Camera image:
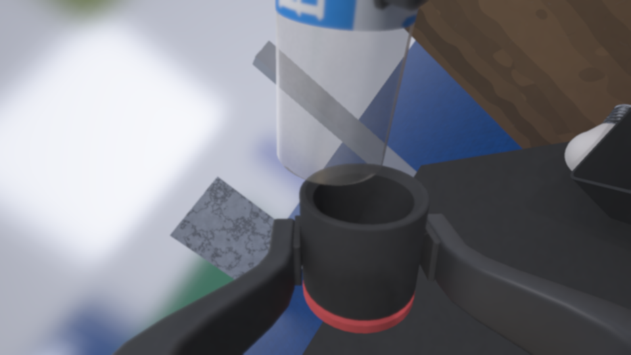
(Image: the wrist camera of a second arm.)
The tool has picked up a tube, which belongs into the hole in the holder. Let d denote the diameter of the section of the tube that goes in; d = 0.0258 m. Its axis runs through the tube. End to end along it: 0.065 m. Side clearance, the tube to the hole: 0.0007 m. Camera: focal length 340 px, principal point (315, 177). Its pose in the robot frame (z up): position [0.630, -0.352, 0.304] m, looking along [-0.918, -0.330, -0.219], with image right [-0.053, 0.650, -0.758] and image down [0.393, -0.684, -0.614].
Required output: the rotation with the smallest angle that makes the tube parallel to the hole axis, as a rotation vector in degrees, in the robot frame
[5, -7, 7]

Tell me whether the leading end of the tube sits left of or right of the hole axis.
left

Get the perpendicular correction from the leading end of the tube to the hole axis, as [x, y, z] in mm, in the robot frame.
[-3.3, 6.1, -6.5]

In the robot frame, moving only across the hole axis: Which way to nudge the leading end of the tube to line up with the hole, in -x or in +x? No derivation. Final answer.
-x

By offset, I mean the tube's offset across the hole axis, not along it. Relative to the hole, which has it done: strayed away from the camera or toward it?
toward

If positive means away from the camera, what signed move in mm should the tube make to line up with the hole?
+3.7 mm

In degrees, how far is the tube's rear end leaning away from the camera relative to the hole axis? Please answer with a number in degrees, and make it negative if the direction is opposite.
-9

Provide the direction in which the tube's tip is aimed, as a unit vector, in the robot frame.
[-0.25, -0.78, -0.57]

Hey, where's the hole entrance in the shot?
(363, 190)

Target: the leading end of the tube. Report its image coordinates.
(329, 154)

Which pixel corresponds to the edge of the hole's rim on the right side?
(414, 192)

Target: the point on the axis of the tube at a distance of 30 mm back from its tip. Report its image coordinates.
(343, 24)

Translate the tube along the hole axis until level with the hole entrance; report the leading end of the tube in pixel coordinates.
(329, 196)

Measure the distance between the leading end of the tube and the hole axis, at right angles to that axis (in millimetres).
9.5 mm
